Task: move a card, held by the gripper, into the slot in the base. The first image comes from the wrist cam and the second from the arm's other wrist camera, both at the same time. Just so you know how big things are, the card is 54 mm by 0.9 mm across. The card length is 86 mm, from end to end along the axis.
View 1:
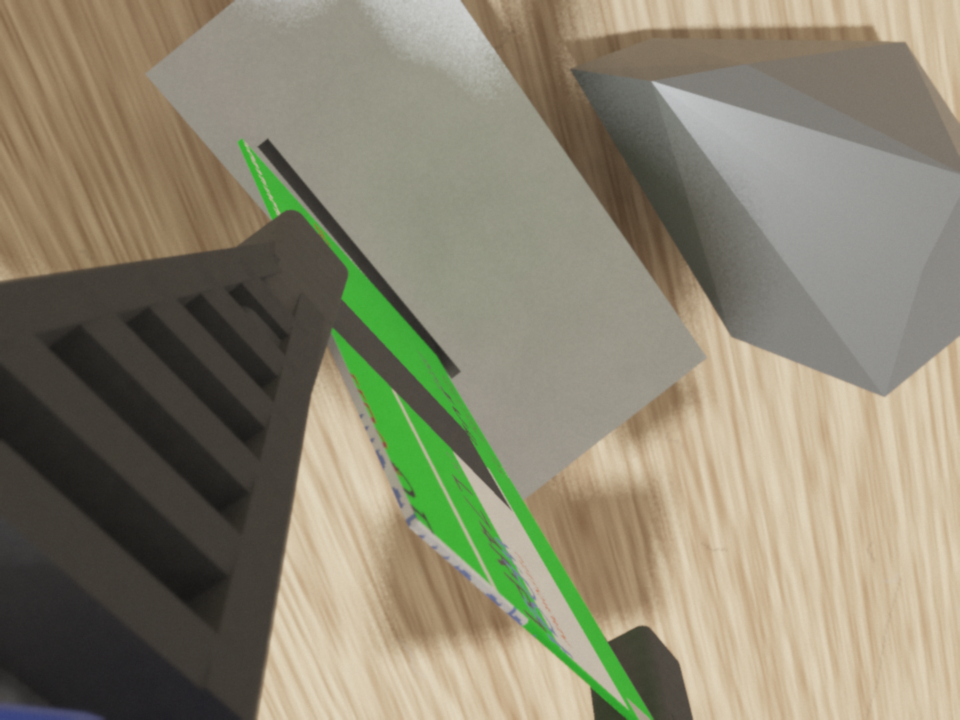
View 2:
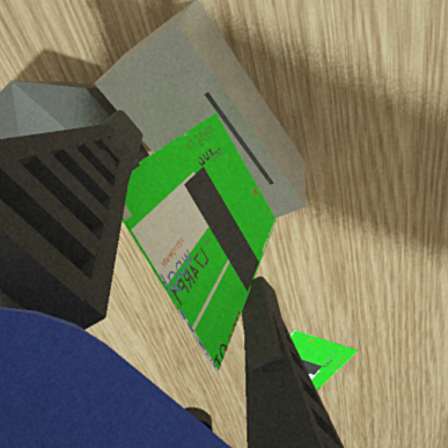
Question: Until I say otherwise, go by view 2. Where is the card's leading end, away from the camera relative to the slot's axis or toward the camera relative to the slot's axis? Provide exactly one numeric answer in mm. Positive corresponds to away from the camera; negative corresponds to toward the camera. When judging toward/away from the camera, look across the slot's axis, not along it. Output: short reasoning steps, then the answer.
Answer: View 2: tip at (246, 167), slot at (241, 141)
View 1: tip at (346, 259), slot at (365, 265)
Let g be the gap along the axis, d the offset away from view 2's camera, and s the offset to the right in view 2
s ≈ 4.5 mm
In view 2 it looks 10.8 mm out along the axis: 0.52 g + 0.85 d - 0.02 s = 10.8
In view 1 it looks -2.0 mm out along the axis: 0.24 g - 0.89 d - 0.39 s = -2.0
Solving: g = 14.2 mm, d = 4.1 mm
Final answer: 4.1
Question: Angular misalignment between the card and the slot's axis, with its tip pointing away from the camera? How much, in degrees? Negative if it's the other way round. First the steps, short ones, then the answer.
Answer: Tip at (246, 167)
50 mm back along its center line: (209, 217)
If it were straight, that would be at (231, 253)
The difference has a component of 25.7 px toward the camera
At about 2.17 px/mm, that's 25.7 / 2.17 = 11.8 mm
Its back end leans asin(11.8 / 50) = 14° that way, so its tip points away from the camera
Final answer: 14
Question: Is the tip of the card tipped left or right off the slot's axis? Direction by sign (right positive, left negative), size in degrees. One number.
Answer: 11
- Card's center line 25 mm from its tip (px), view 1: (389, 337)
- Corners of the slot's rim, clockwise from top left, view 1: (257, 147), (268, 138), (461, 371), (451, 378)
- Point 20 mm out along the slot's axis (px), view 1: (376, 294)
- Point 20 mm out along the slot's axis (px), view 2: (235, 165)
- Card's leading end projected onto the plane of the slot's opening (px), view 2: (249, 150)
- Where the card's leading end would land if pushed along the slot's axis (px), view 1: (341, 241)
